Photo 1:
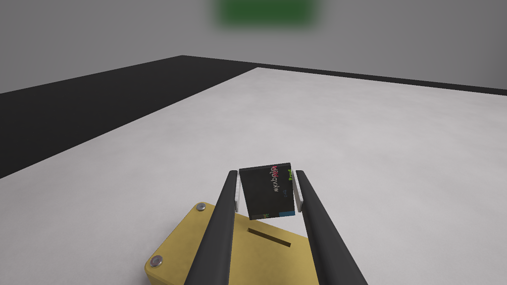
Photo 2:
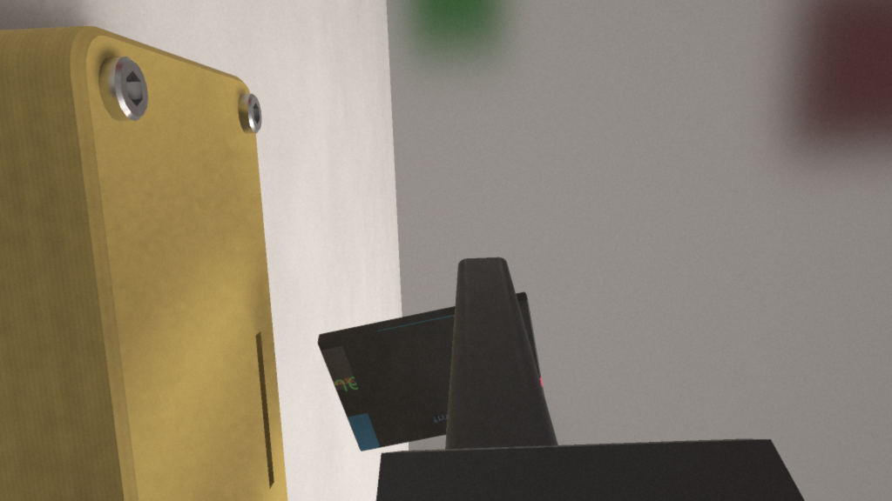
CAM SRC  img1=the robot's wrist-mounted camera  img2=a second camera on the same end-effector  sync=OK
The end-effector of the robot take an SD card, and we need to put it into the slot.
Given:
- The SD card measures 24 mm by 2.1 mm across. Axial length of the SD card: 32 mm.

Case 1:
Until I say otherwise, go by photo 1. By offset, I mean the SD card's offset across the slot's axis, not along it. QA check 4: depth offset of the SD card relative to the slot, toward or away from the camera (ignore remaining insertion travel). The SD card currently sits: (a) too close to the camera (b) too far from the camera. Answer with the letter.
b

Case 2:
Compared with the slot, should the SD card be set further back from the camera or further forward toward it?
Further forward

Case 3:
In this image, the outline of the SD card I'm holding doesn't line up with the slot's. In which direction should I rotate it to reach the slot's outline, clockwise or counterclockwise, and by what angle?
Clockwise, 23°.

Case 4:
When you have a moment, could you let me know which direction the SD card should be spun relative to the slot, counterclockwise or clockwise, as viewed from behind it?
Clockwise

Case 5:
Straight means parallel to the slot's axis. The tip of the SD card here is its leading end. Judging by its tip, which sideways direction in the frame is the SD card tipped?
Right

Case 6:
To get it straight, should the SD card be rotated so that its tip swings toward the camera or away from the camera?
Away from the camera

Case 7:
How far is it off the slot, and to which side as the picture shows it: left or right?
1.4 mm to the right

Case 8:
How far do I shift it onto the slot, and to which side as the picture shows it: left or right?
1.4 mm to the left

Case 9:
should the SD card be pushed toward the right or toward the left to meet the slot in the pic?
toward the left
